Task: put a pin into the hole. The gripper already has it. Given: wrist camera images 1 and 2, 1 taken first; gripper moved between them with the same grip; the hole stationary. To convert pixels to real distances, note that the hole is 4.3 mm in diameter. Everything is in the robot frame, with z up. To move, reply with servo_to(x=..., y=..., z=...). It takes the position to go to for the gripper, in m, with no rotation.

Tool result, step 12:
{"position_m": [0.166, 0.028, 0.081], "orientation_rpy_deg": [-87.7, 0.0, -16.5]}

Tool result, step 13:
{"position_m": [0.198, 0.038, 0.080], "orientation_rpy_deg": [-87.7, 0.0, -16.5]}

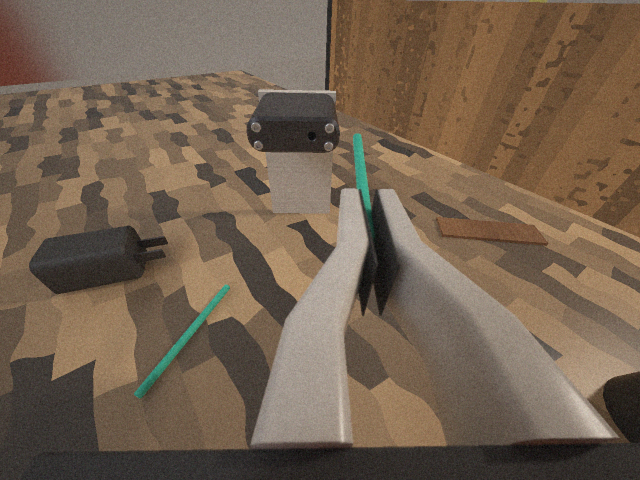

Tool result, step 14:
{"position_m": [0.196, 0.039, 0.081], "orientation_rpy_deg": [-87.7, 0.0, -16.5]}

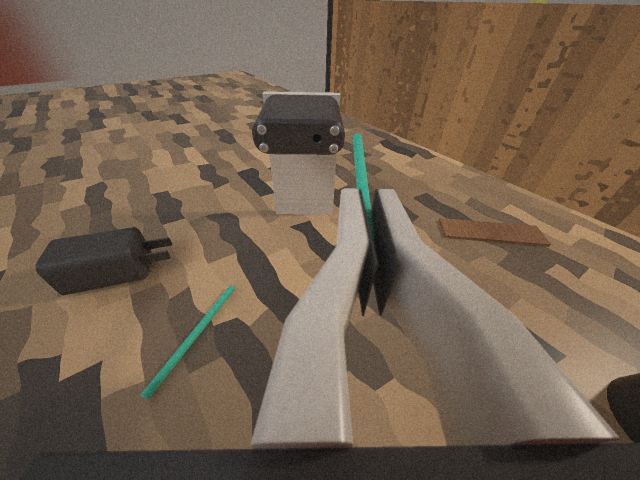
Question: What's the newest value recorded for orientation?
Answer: [-87.7, 0.0, -16.5]
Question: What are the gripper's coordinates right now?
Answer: [0.196, 0.039, 0.081]
